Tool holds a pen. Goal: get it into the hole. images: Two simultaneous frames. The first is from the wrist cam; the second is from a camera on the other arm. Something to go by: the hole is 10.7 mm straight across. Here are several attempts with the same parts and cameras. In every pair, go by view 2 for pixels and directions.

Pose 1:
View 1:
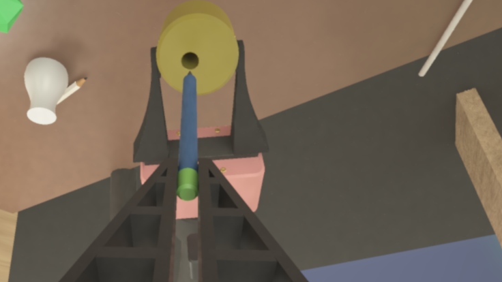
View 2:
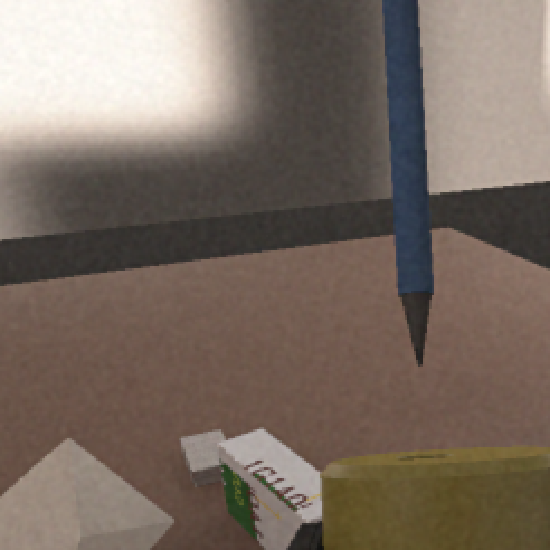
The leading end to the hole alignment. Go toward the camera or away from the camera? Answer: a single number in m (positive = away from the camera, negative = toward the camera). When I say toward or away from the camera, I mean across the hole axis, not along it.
0.000
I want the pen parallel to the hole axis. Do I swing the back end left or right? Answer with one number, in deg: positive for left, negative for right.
0.0
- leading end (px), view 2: [419, 366]

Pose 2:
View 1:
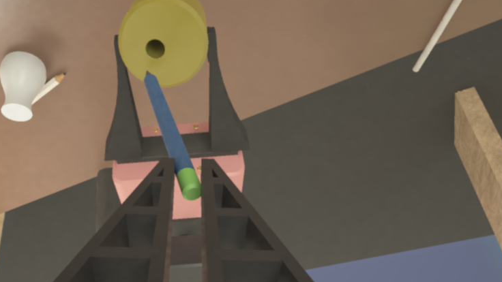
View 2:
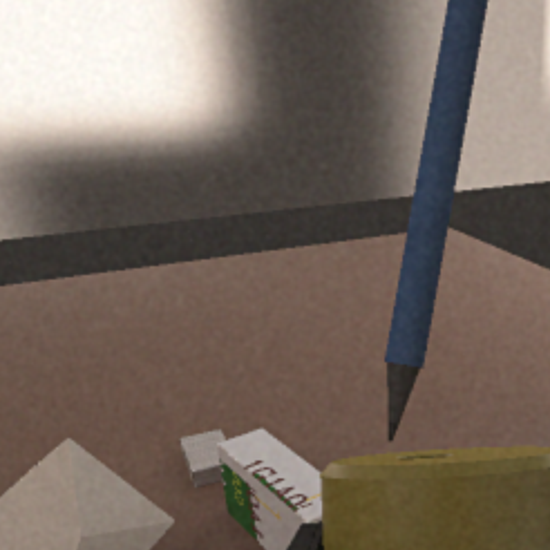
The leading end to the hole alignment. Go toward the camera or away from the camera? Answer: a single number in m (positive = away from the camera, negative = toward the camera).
0.010
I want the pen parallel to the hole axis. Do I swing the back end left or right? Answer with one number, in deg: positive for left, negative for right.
13.0
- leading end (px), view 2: [390, 441]

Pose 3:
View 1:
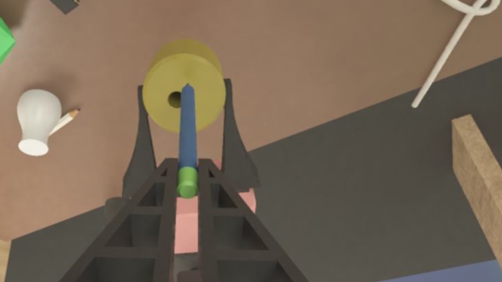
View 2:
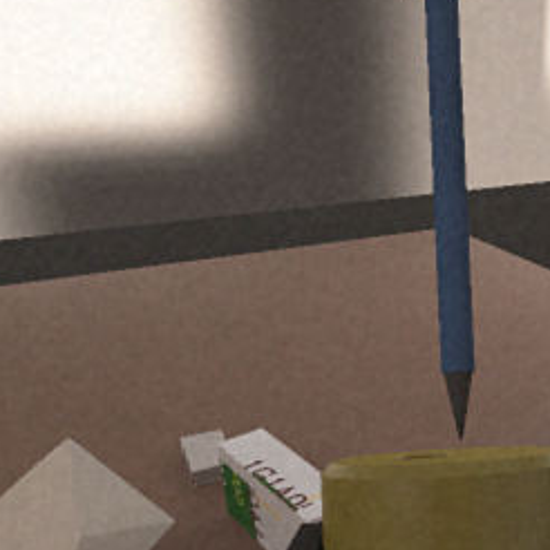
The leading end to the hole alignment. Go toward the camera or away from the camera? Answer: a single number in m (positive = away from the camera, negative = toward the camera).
-0.010
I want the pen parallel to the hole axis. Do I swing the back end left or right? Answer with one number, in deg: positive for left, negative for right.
0.6
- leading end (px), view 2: [461, 439]

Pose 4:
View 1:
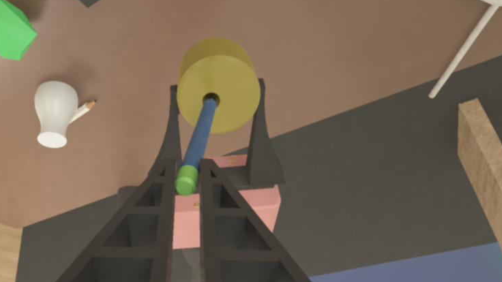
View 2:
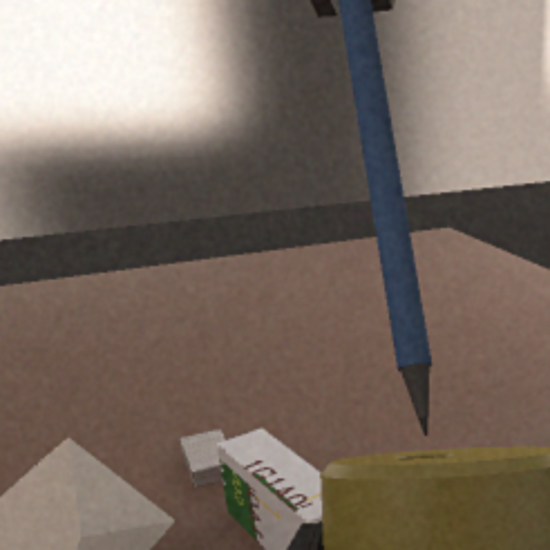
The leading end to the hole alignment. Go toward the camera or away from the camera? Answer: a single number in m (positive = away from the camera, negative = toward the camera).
-0.003
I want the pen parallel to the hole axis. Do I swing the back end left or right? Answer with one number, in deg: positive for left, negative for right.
-6.2
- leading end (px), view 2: [426, 435]

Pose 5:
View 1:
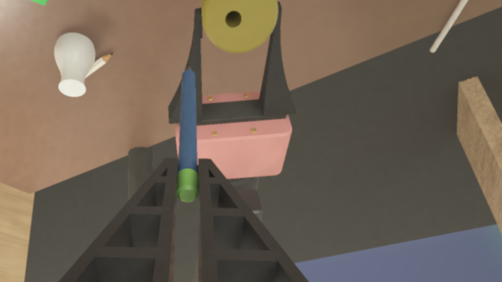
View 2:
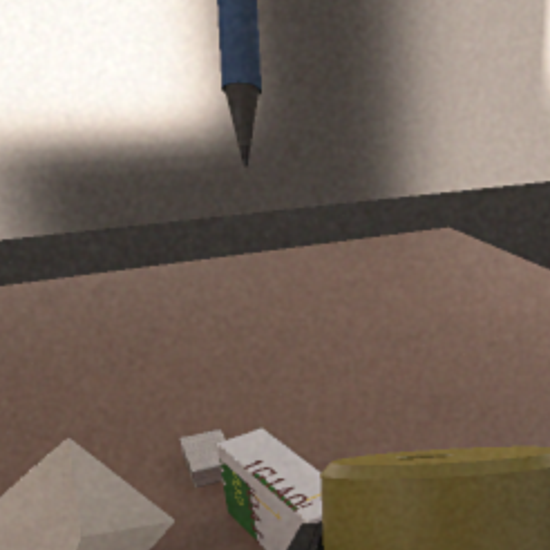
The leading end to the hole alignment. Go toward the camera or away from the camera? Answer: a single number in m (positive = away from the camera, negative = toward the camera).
0.005
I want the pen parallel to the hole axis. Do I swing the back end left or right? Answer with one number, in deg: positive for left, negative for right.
0.0
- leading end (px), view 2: [245, 166]

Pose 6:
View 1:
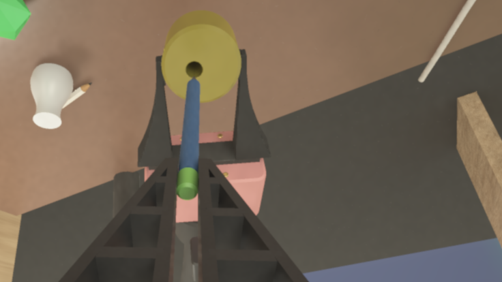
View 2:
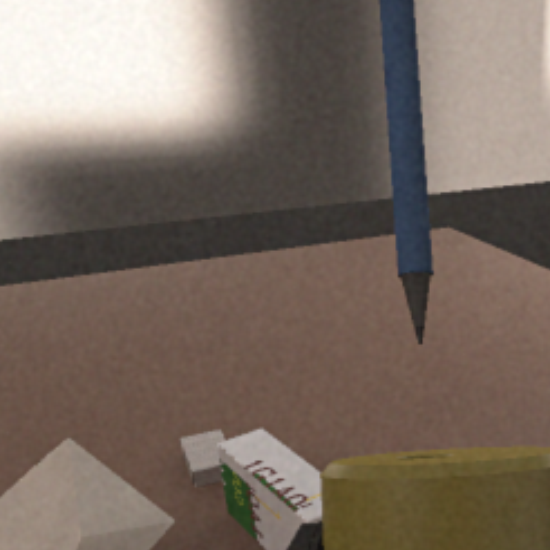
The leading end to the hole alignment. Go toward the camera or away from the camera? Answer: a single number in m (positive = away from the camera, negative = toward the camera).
-0.004
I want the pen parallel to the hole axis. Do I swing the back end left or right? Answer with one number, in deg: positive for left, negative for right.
-0.9
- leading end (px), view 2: [420, 344]
